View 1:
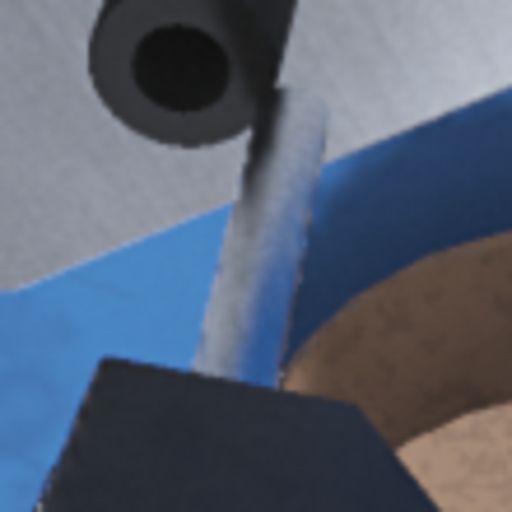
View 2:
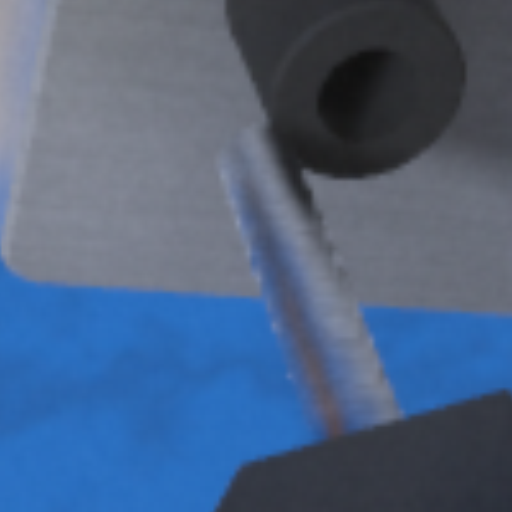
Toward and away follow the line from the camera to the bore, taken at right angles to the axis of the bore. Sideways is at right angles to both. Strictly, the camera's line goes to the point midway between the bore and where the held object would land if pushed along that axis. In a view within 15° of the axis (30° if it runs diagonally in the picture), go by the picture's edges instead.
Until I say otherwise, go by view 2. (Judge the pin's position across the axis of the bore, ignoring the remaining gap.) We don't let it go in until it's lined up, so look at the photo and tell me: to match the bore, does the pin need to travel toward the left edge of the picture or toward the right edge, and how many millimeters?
Toward the right edge, 9 mm
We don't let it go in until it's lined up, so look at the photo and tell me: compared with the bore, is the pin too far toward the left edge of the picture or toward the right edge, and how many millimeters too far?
Toward the left edge, 9 mm
